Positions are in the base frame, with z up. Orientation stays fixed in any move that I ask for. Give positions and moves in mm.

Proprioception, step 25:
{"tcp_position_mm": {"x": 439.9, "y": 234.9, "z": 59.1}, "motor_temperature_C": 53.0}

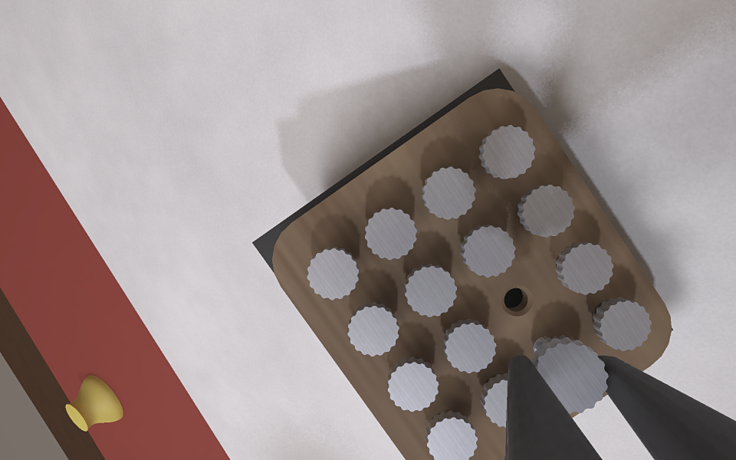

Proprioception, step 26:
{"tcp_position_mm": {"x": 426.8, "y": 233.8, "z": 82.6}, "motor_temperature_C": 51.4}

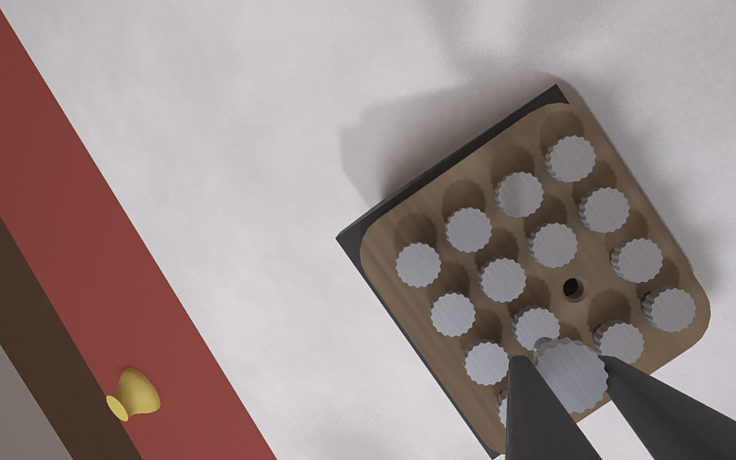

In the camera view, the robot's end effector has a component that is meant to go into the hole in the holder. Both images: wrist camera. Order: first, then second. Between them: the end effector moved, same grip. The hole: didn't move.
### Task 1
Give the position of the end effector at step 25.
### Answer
{"x": 439.9, "y": 234.9, "z": 59.1}

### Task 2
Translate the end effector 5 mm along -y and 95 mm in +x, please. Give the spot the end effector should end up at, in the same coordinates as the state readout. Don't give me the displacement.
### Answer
{"x": 521.8, "y": 228.8, "z": 82.6}

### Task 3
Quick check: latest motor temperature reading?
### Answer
51.4 C
